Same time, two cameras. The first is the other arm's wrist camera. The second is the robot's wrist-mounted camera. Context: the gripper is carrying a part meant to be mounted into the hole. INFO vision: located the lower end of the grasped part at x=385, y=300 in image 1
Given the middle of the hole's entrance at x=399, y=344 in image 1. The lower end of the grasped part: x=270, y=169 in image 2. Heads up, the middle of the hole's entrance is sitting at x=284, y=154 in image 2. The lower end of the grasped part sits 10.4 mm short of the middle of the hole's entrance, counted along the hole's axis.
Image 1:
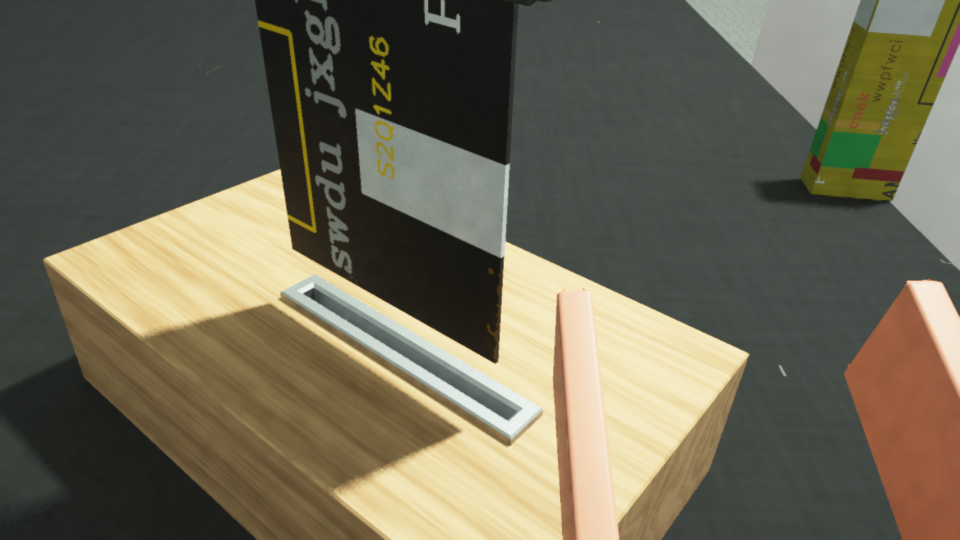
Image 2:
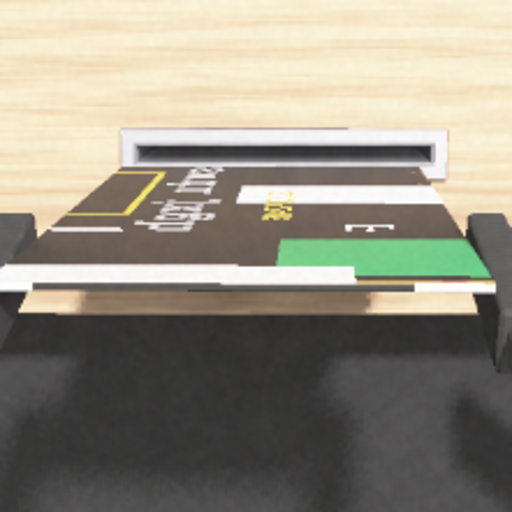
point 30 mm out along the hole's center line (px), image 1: x=397, y=211
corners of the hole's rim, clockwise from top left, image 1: x=301, y=290, x=313, y=284, x=518, y=408, x=507, y=417
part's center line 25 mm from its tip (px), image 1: x=377, y=183
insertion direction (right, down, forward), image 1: [-0.05, 0.83, 0.56]
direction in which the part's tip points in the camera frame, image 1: [-0.03, 0.82, 0.57]
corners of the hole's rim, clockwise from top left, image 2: x=136, y=146, x=431, y=146, x=431, y=162, x=137, y=162
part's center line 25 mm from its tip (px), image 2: x=264, y=191
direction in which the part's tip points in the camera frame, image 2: [0.01, -0.20, 0.98]
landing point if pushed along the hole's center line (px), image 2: x=272, y=162
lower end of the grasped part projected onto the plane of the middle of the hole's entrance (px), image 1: x=386, y=343

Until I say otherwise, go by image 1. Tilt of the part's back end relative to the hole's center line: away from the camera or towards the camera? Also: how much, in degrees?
0.8 degrees towards

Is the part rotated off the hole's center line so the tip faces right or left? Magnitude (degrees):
1.6 degrees right

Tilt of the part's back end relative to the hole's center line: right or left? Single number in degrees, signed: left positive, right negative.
1.6

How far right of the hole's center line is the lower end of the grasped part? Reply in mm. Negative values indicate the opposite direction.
-2.7

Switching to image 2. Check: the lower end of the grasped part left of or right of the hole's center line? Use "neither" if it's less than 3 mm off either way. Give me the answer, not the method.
neither

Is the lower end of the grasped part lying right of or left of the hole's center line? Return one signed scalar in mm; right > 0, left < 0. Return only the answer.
-2.2
